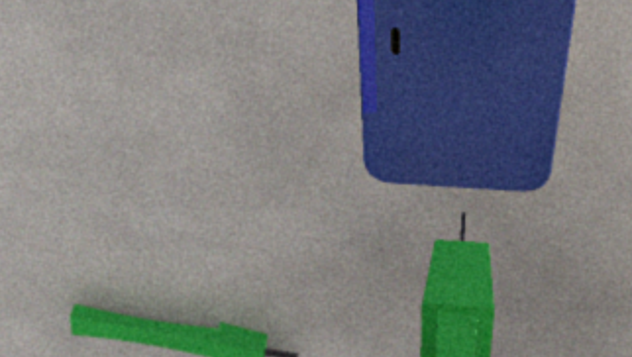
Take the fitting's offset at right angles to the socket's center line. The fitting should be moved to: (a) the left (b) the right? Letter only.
a
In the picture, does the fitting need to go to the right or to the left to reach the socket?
It needs to go to the left.
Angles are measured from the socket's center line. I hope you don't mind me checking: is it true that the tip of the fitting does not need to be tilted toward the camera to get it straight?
No
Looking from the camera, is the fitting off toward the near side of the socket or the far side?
Far side
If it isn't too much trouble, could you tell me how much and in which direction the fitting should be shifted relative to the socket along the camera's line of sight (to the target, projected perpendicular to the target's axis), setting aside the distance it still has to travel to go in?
15.8 mm toward the camera
